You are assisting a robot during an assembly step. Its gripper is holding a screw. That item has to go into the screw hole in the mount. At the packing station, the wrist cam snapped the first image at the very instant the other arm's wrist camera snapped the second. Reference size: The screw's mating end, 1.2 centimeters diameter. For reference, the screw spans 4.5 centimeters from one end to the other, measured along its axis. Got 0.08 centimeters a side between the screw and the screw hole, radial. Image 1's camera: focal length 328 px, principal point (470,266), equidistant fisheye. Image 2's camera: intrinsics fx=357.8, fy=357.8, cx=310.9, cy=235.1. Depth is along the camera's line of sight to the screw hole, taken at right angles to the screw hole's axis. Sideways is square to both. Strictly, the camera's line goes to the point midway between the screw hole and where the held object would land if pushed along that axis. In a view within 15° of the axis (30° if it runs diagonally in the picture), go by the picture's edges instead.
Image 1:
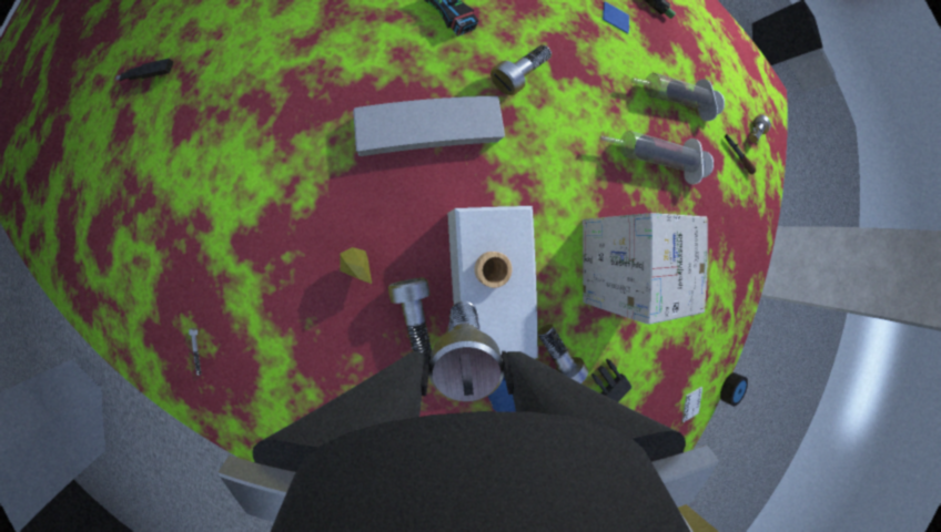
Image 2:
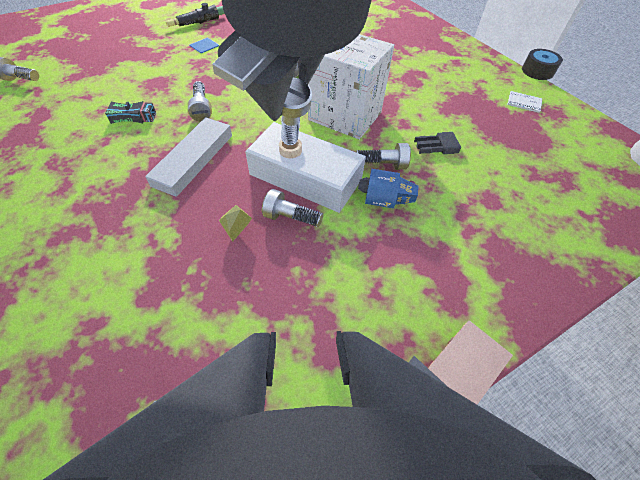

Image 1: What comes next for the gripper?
Swing the screw's back end 15.5 deg up in the image, pivoting on its tip. Move the screw 24.7 mm up in the image and 10.0 mm farther from the camera. Then guide it straight in.

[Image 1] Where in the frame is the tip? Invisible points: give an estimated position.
(463,313)

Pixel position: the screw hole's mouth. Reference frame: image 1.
(495,270)

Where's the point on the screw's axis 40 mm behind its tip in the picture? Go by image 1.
(466,367)

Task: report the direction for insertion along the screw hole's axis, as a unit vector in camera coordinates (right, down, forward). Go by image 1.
[-0.21, -0.08, 0.97]

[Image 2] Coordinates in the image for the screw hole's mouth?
(290,143)

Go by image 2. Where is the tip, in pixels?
(289,138)

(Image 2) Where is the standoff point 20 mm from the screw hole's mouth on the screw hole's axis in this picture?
(289,122)

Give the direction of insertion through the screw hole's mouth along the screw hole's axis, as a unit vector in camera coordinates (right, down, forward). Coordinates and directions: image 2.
[-0.01, 0.58, 0.81]

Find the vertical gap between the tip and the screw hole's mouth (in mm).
27.0 mm

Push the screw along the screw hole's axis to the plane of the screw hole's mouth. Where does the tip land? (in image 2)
(291,167)

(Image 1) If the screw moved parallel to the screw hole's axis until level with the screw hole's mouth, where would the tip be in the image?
(453,301)
